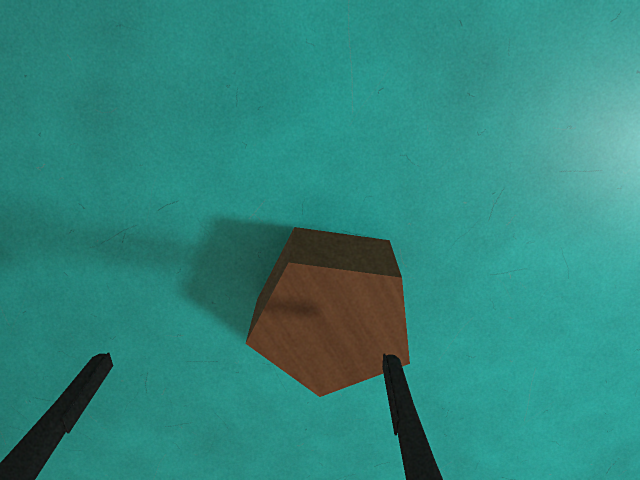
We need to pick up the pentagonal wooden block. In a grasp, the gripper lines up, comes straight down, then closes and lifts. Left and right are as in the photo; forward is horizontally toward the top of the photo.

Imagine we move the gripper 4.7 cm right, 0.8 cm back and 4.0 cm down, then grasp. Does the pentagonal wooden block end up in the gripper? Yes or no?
No

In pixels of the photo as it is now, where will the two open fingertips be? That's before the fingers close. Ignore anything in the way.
(272, 307) and (480, 308)

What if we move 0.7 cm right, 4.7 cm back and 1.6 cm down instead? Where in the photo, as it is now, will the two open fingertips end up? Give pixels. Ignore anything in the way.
(171, 420) and (386, 421)
